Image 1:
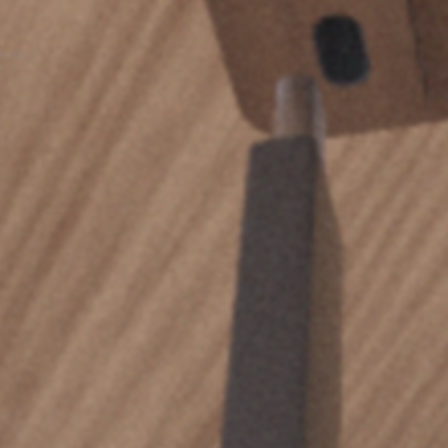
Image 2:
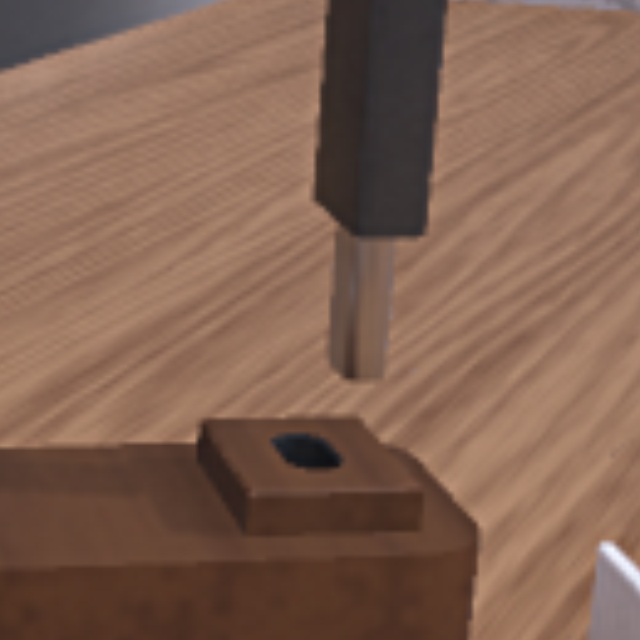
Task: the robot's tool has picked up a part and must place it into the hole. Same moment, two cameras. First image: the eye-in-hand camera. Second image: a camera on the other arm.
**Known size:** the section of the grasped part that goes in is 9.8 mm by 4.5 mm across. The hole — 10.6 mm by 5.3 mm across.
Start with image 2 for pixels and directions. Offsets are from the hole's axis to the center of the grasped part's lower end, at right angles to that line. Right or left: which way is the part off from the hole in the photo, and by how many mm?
Right, 4.2 mm
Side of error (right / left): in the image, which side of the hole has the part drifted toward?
Right
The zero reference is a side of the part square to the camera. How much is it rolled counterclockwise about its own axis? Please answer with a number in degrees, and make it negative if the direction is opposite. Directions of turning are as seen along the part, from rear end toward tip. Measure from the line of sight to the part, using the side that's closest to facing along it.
16.7
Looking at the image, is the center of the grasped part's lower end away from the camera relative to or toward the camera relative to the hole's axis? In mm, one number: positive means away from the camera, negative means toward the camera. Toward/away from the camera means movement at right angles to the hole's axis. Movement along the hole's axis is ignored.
1.4
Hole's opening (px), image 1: (341, 51)
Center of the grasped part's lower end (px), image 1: (302, 104)
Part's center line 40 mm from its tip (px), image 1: (287, 381)
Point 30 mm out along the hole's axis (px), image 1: (338, 229)
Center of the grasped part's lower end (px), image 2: (355, 369)
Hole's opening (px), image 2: (306, 451)
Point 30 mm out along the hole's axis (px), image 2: (328, 164)
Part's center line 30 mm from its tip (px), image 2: (379, 73)
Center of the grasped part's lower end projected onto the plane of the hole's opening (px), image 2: (348, 449)
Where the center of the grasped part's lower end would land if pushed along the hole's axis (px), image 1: (305, 57)
